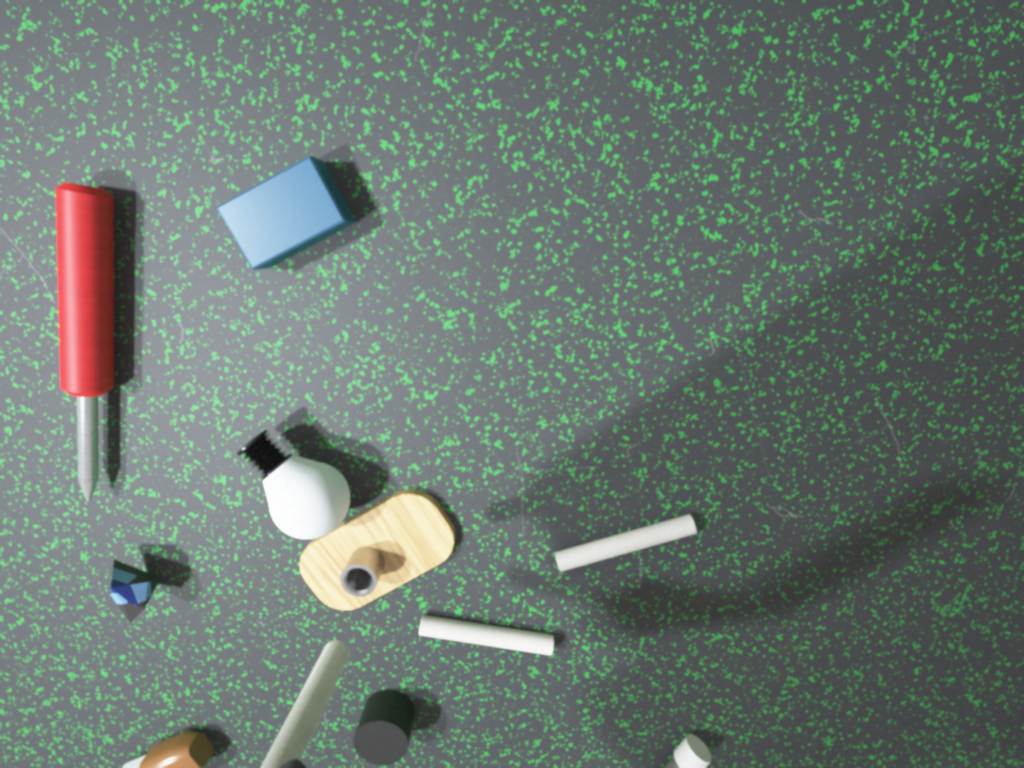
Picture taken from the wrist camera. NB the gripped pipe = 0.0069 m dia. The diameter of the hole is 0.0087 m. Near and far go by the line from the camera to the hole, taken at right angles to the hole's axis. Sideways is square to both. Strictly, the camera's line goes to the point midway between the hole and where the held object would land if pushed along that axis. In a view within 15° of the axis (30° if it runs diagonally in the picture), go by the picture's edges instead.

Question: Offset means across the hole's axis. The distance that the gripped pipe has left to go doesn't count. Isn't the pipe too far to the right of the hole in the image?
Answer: Yes
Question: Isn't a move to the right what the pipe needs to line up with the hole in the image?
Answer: No
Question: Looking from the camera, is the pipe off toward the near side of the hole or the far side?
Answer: Near side
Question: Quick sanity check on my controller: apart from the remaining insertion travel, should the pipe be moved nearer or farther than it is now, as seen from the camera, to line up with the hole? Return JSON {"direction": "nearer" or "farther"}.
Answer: {"direction": "farther"}
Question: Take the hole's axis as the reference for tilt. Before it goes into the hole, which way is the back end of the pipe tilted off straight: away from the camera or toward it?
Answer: The back end is tilted 3° away from the camera.
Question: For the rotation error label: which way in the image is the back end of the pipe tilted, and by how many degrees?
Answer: Left, 2°
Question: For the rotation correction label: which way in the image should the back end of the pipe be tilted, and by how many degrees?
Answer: Right, 2°
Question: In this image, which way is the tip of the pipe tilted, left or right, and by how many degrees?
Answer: Right, 2 degrees
